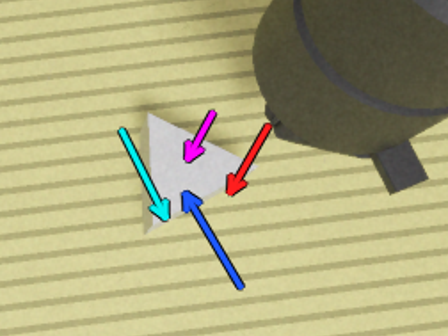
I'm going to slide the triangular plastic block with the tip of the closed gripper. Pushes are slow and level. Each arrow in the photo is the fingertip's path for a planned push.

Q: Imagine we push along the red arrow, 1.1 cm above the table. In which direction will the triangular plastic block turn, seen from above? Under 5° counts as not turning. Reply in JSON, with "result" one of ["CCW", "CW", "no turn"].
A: {"result": "CW"}
